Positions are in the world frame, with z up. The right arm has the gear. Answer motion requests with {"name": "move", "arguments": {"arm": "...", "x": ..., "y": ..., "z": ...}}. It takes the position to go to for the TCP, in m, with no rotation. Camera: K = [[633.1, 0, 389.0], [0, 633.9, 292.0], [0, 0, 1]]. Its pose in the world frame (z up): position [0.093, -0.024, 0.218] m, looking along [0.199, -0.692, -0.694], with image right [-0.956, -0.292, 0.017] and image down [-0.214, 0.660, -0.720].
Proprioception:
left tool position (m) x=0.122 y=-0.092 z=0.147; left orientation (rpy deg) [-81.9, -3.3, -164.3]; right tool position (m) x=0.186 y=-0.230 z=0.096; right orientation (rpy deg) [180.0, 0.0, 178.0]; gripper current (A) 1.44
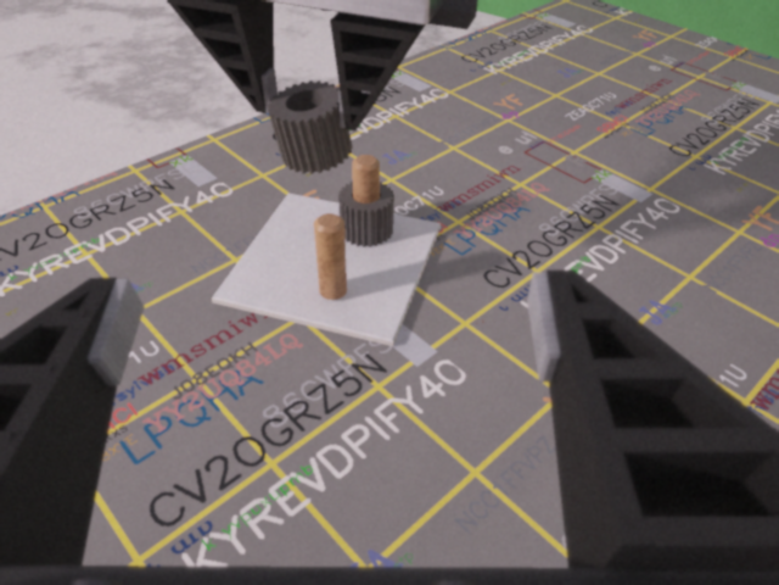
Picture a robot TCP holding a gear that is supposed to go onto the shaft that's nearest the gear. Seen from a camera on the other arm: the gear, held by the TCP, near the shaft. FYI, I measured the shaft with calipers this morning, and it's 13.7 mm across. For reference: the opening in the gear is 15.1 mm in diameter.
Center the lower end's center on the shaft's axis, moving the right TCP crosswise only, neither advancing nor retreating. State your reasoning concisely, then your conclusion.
Now at x=0.186 y=-0.230 z=0.096
Move by x=-0.004 y=0.001 z=0.000
x: 0.186 - 0.004 = 0.182
y: -0.230 + 0.001 = -0.229
z: 0.096 + 0.000 = 0.096
Answer: {"name": "move", "arguments": {"arm": "right", "x": 0.182, "y": -0.229, "z": 0.096}}
